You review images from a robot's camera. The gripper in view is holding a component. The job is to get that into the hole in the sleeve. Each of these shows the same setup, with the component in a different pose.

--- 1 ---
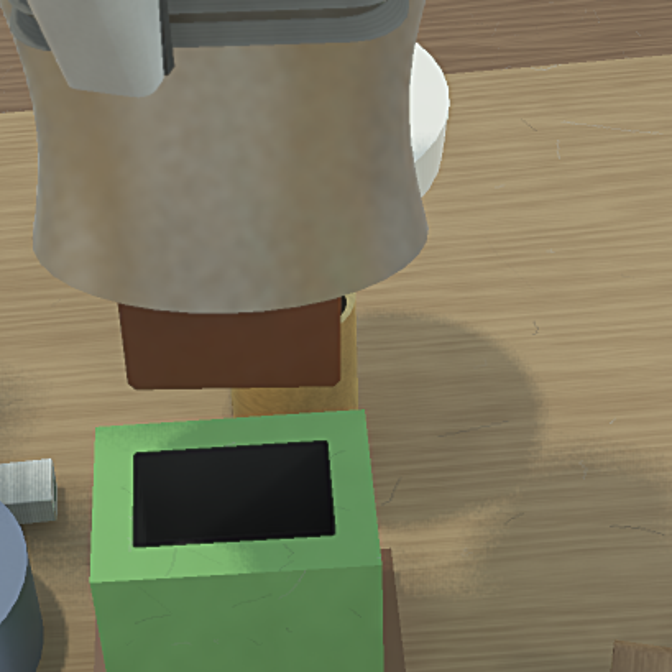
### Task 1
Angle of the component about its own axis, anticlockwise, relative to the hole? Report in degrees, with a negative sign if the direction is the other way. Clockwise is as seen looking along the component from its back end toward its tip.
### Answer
-3
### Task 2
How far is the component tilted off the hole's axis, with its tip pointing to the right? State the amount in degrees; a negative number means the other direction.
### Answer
-1
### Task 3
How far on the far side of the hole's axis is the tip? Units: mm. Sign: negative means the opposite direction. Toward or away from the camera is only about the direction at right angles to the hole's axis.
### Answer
5.6
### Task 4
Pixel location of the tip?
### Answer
[235, 342]
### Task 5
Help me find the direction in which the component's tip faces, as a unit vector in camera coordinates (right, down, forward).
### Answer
[0.07, 0.69, 0.72]

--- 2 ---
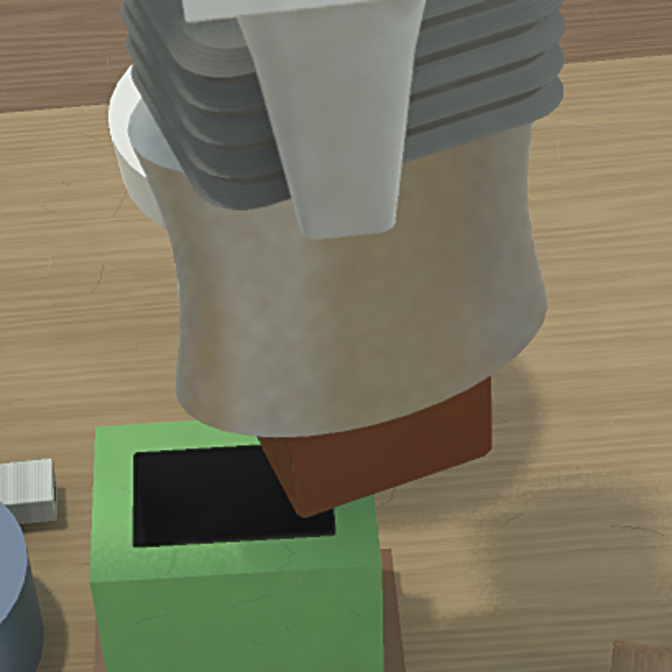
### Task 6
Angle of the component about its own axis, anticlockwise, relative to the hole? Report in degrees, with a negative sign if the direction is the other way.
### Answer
18
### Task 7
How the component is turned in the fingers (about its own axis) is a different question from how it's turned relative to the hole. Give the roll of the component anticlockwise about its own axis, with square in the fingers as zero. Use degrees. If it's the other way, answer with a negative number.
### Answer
18
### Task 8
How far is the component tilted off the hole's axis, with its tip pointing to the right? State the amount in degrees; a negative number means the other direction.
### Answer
2
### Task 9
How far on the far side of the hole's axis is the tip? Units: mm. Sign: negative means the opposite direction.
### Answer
-2.3
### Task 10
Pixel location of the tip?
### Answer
[370, 443]
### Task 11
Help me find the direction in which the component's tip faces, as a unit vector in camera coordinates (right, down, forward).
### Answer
[0.13, 0.70, 0.70]

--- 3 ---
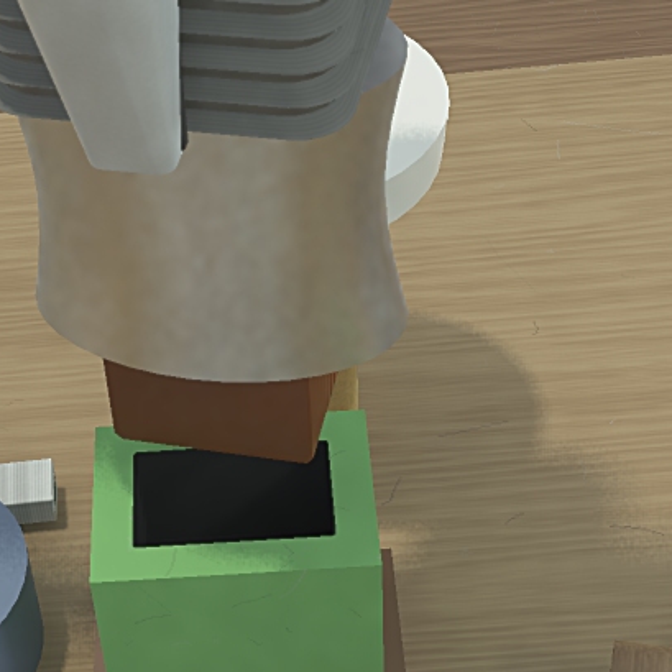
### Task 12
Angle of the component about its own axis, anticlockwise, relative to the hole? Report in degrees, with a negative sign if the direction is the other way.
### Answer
-15
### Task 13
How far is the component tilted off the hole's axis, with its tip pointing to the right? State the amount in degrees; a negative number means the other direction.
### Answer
0
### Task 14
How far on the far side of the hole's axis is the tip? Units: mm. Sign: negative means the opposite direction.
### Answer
6.4
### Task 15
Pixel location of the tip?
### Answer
[228, 407]
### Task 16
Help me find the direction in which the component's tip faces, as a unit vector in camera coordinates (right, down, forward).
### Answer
[0.09, 0.71, 0.69]

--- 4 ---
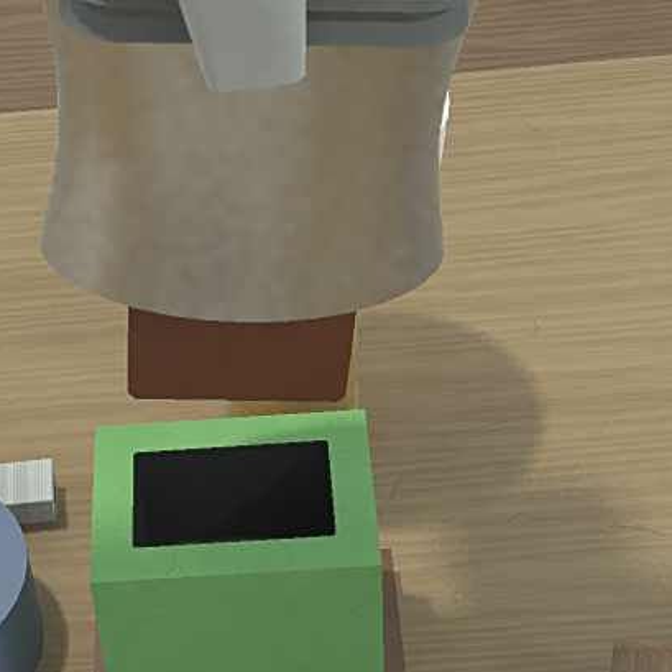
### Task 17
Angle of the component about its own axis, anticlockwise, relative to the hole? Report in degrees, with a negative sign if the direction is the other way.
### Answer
0
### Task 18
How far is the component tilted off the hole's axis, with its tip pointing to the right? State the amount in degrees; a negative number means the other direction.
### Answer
-6
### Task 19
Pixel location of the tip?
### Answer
[234, 353]
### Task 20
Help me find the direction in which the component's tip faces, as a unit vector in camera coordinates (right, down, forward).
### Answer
[-0.02, 0.71, 0.71]

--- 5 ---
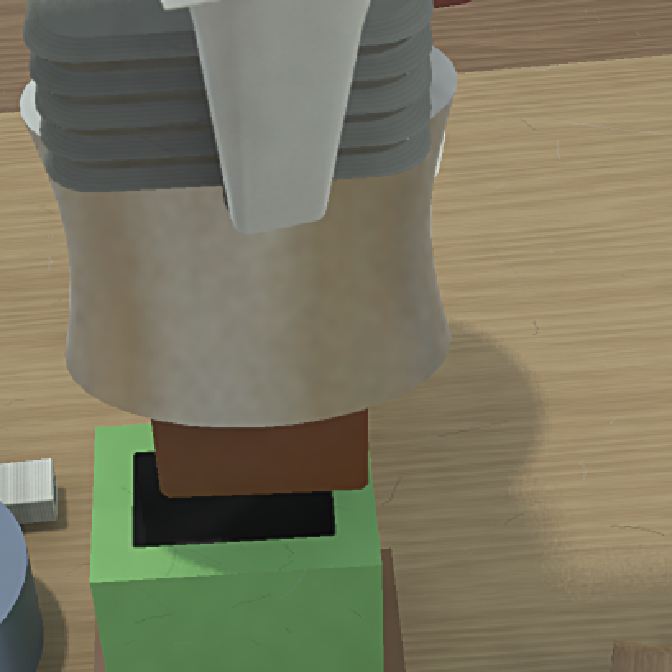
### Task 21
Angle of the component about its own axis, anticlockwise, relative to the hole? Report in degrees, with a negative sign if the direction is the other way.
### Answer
-2
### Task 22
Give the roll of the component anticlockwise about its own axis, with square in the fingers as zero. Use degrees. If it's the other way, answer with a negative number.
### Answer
-14
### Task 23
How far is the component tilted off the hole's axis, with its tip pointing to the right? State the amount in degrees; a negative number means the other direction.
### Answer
0
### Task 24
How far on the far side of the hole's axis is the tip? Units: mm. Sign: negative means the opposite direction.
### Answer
-0.4
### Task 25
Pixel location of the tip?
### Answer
[264, 446]
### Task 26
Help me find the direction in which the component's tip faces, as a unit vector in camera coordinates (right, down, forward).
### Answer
[0.09, 0.70, 0.71]

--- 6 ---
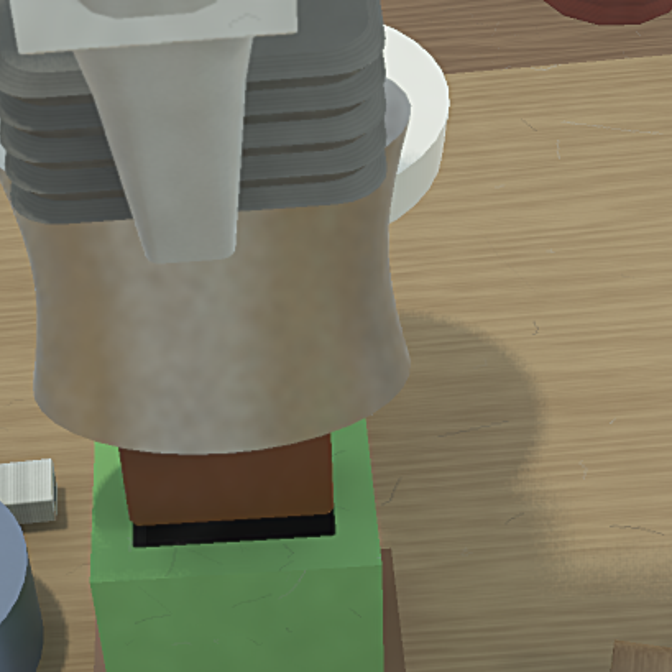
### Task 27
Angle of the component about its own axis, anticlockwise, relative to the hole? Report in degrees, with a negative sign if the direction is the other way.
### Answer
0
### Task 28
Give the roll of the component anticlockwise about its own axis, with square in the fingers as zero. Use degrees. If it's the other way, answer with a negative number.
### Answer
0
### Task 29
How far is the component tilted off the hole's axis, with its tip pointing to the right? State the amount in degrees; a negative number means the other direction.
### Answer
0
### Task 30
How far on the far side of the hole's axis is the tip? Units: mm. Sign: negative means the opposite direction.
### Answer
0.0
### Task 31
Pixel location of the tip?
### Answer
[230, 473]
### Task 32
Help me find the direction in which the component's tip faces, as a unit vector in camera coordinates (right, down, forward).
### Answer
[0.09, 0.71, 0.69]

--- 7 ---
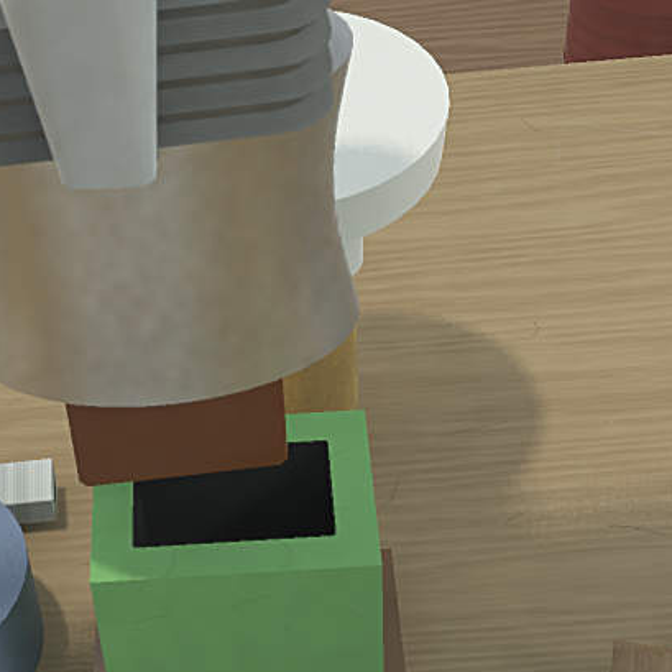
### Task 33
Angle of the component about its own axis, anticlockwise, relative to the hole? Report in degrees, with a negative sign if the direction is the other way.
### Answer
4
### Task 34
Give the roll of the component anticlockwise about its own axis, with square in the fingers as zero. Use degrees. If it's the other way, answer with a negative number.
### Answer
7
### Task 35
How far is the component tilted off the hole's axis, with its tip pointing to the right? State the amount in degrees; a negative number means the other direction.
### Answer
0
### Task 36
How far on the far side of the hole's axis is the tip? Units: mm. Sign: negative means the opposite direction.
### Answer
0.5
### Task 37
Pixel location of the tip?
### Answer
[179, 430]
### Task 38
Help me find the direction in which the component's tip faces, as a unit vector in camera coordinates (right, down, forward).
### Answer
[0.09, 0.71, 0.69]

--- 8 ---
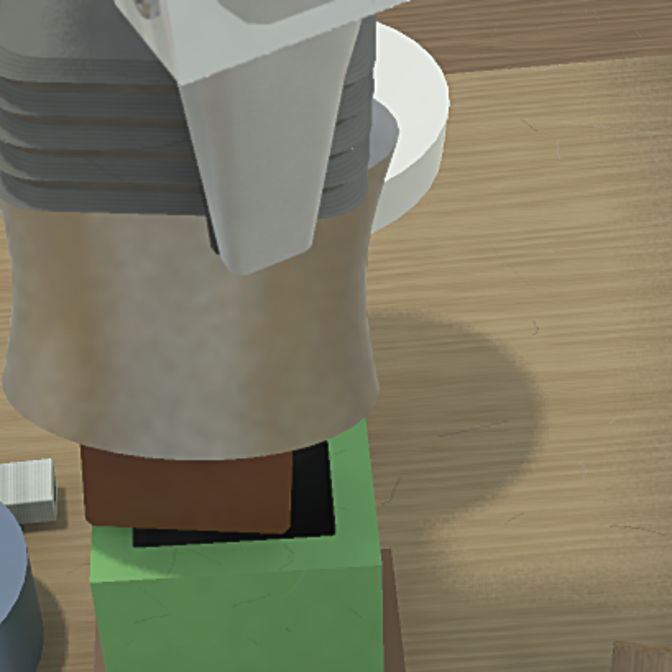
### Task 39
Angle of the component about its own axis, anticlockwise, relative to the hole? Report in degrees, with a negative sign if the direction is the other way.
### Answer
-4
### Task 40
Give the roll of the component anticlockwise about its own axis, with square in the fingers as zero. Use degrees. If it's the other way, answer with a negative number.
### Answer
-27
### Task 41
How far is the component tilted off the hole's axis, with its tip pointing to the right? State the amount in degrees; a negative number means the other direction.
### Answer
-4
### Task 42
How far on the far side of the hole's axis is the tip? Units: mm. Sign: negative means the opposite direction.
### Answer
-0.5
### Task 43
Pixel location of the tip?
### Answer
[191, 484]
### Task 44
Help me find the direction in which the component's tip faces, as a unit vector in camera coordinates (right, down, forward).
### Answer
[0.02, 0.74, 0.68]
